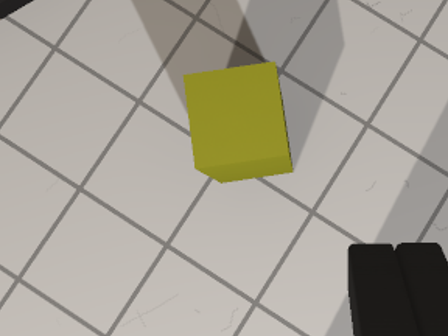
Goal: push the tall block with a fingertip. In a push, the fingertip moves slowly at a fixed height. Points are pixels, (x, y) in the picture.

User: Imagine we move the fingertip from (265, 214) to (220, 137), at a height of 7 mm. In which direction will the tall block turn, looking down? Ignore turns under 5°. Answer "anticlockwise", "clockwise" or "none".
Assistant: clockwise
